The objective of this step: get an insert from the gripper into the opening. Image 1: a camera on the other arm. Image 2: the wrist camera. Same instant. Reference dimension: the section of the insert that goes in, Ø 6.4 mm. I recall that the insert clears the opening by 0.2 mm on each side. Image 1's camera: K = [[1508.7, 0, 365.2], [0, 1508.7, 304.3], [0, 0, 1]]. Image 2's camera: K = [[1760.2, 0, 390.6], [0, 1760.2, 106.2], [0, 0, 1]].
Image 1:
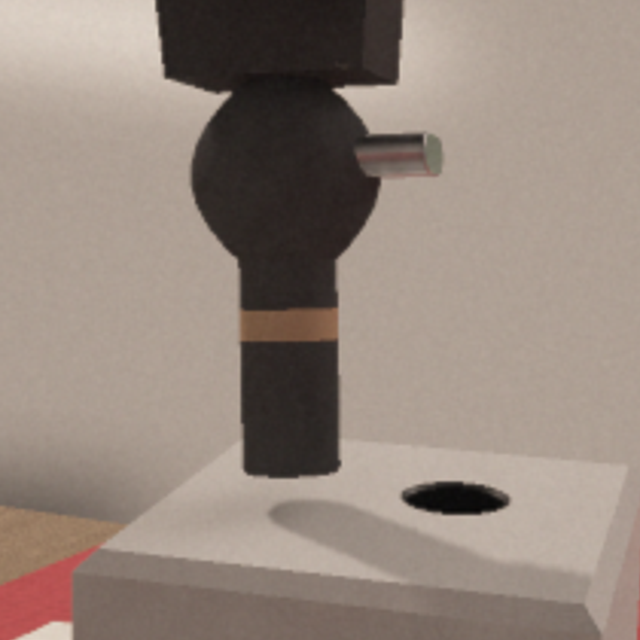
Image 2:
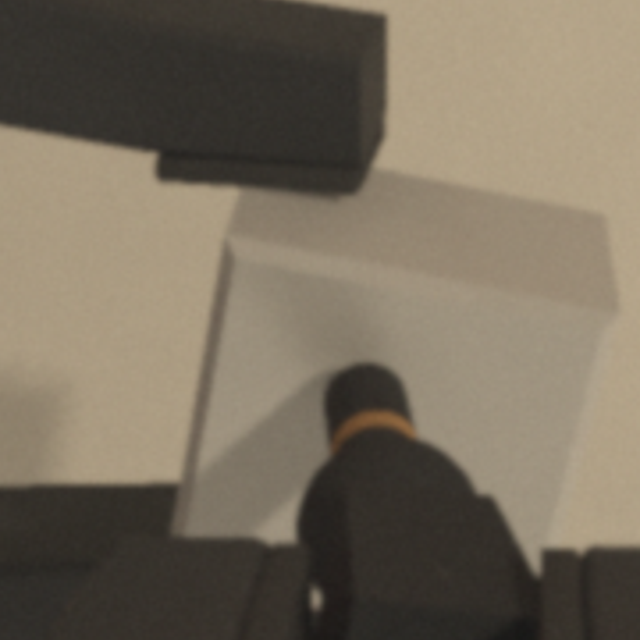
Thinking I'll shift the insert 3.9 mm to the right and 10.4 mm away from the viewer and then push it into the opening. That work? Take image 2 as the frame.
No. Tilt the insert's tail end 8.4° to the left and 3.7° away from the viewer, pivoting on its tip. Then make that move, and slide it straight in.
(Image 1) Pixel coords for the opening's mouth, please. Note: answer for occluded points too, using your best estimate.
(455, 497)
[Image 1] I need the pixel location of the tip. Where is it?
(291, 471)
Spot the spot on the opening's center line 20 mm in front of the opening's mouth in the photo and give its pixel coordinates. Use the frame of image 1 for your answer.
(465, 199)
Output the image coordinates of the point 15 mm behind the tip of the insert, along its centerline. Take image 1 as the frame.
(287, 240)
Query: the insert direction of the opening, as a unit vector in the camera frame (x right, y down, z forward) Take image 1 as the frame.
[-0.02, 0.98, 0.18]
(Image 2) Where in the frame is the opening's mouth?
(404, 507)
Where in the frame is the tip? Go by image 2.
(364, 399)
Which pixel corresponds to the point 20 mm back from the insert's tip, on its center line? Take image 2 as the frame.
(391, 535)
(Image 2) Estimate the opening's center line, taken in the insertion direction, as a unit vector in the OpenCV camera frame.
[0.05, -0.33, 0.94]
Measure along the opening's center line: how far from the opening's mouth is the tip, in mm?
2.2 mm
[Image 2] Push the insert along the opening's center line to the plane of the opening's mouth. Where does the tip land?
(366, 385)
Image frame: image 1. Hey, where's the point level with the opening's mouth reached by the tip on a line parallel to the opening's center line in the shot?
(291, 504)
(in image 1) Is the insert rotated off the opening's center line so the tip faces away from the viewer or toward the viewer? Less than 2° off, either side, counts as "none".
Toward
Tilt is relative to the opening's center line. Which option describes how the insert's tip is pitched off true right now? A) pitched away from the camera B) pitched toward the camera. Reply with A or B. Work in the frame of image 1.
B
